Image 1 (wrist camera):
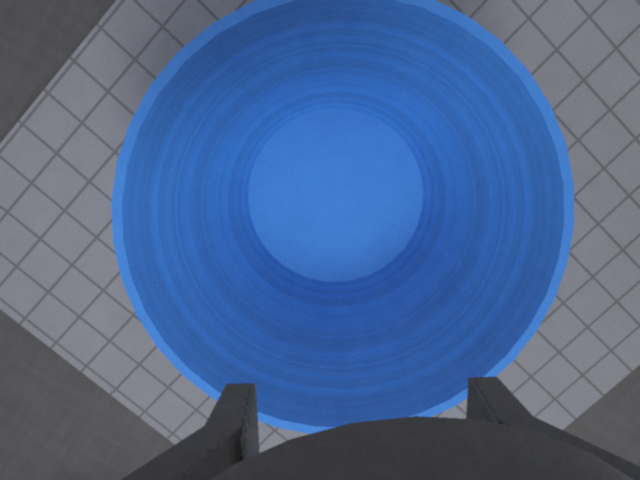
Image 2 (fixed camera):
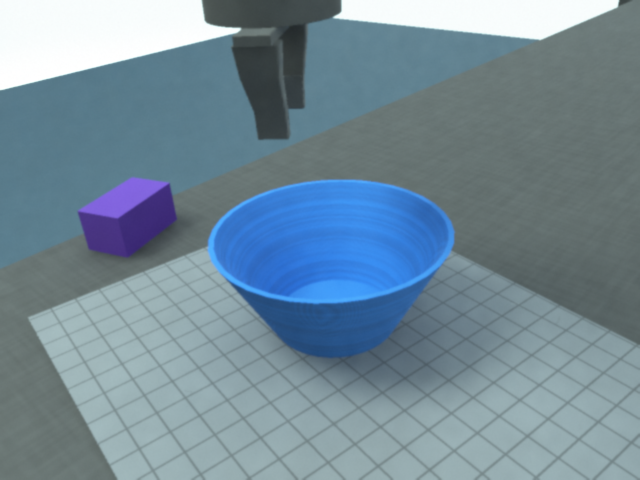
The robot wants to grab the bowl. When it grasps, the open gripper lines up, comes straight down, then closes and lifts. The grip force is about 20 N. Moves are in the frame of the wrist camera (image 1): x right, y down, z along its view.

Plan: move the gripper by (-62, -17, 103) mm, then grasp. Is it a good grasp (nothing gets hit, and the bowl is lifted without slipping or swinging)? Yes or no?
No
